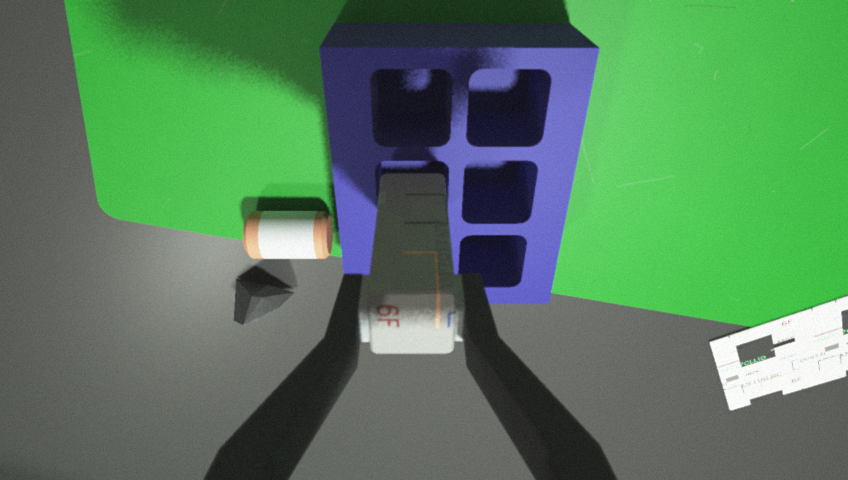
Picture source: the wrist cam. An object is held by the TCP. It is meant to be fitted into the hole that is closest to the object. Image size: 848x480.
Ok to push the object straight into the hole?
Yes. It's lined up and straight, so slide it straight in.
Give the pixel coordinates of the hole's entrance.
(412, 193)
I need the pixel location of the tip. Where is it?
(413, 200)
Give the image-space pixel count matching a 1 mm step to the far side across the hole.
2.3
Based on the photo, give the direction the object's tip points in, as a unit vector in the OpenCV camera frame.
[-0.01, -0.57, 0.82]
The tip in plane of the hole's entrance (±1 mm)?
No
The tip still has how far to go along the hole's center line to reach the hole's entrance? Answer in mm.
7 mm
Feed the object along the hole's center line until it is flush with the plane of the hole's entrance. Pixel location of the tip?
(413, 191)
